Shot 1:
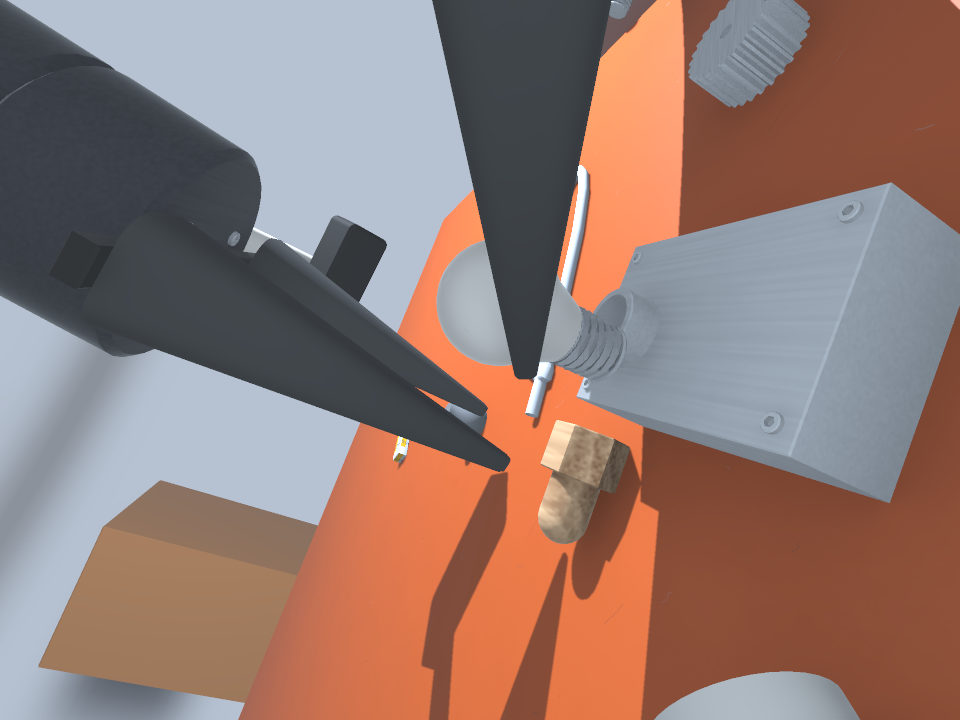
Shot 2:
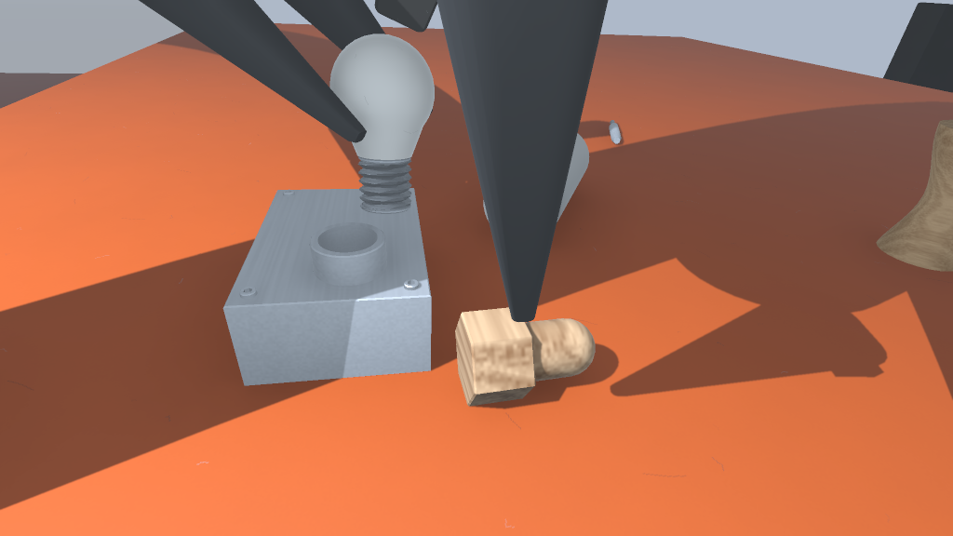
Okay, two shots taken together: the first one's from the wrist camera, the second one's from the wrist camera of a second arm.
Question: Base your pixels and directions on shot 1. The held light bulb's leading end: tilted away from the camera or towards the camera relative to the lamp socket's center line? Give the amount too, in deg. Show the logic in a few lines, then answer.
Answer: If it were straight, the held light bulb would be seen about 60° from end-on
It's seen about 51° from end-on
Its rear end leans 60 - 51 = 9° towards the camera, so its leading end points away from the camera
Answer: Away, 9°
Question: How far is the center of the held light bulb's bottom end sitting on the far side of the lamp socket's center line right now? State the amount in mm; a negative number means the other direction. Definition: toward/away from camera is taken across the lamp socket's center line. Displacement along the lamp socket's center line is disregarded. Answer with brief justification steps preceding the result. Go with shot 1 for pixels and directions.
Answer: Shot 1: leading end at (605, 354), lamp socket at (606, 321)
Shot 2: leading end at (386, 207), lamp socket at (348, 238)
Let g be the gap along the axis, d the offset away from shot 1's camera, and s the offset downward in shot 1
s ≈ 8.7 mm
In shot 1 it looks -3.9 mm out along the axis: 0.88 g + 0.47 d - 0.01 s = -3.9
In shot 2 it looks 9.1 mm out along the axis: 0.89 g - 0.44 d - 0.14 s = 9.1
Solving: g = 3.9 mm, d = -15.5 mm
Answer: -15.5
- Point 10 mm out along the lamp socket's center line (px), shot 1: (580, 307)
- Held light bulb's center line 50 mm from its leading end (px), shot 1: (451, 279)
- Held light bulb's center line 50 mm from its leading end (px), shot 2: (382, 40)
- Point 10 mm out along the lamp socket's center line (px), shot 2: (345, 208)
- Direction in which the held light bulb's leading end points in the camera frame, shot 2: [-0.05, 0.93, 0.38]
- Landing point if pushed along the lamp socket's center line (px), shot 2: (386, 218)
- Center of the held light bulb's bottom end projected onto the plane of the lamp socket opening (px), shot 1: (616, 359)
